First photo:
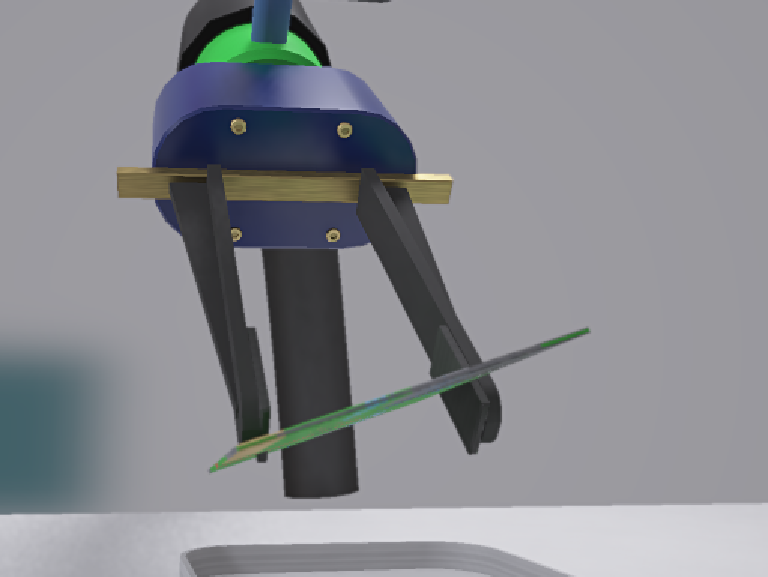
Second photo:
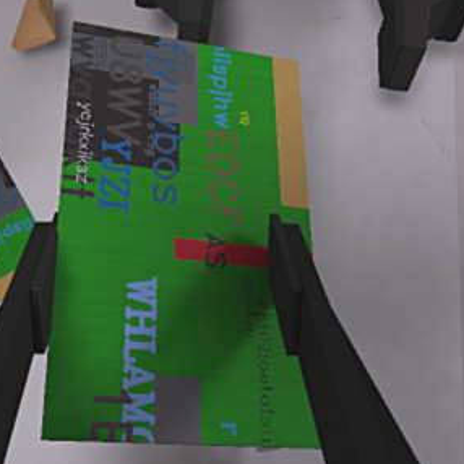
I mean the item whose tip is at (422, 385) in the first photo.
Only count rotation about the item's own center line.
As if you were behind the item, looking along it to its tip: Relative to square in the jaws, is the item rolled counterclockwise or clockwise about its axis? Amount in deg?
clockwise, 17°
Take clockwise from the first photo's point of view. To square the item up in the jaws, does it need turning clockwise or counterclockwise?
clockwise
